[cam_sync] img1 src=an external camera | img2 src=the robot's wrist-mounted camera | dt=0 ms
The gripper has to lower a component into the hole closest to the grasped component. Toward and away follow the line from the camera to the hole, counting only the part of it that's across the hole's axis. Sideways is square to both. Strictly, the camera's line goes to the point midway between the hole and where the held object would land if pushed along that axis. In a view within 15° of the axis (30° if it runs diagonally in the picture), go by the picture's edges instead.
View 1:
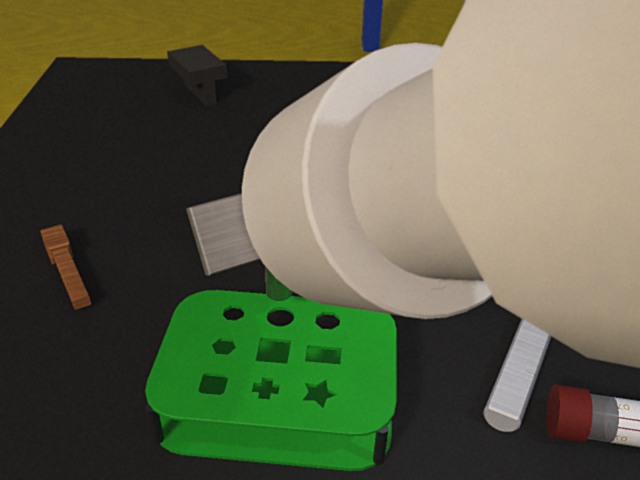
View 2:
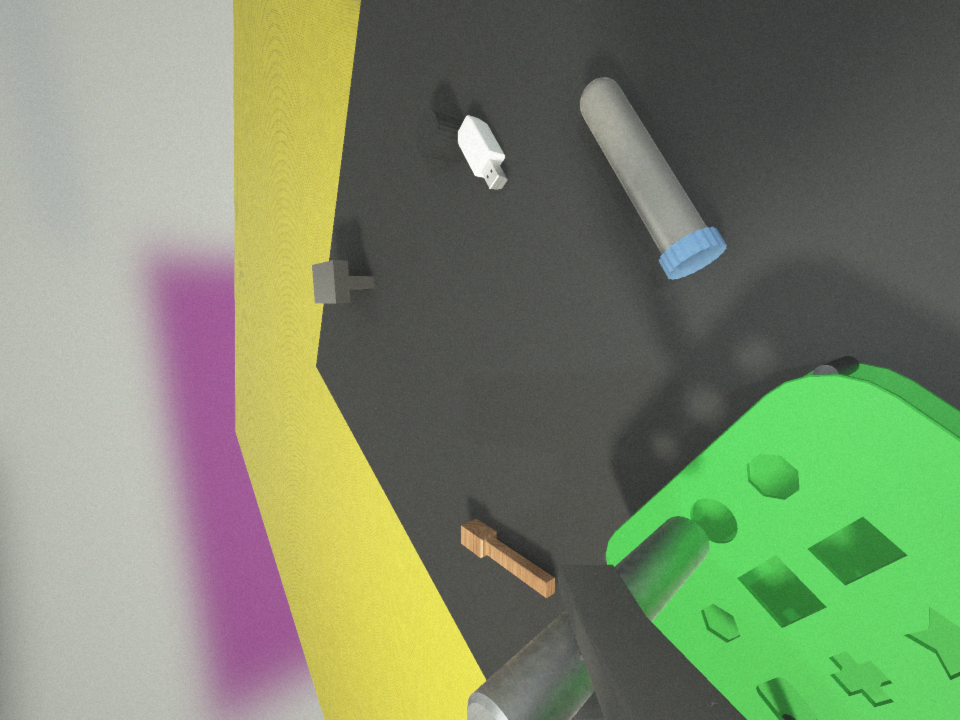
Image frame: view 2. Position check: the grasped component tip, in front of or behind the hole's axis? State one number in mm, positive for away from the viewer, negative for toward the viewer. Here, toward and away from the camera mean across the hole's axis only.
0.5
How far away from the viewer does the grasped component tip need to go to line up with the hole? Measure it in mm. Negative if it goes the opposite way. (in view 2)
-0.5
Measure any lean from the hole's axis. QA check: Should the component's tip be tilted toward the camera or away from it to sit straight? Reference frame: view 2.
The tip should be tilted 2.0° toward the camera.
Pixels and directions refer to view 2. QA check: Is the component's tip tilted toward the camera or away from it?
The tip is tilted 2.0° away from the camera.
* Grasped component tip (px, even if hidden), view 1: (279, 292)
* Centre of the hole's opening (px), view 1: (280, 316)
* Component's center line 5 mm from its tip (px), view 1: (279, 285)
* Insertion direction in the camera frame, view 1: [-0.02, 0.79, 0.61]
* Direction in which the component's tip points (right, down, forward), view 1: [-0.05, 0.74, 0.67]
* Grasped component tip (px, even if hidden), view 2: (686, 537)
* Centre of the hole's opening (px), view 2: (712, 520)
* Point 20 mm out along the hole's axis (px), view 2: (680, 545)
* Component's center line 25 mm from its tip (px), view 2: (645, 579)
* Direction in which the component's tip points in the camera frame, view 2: [0.73, -0.14, 0.67]
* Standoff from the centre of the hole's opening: 14.9 mm
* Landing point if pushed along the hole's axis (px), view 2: (709, 519)
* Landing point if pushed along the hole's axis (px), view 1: (279, 315)
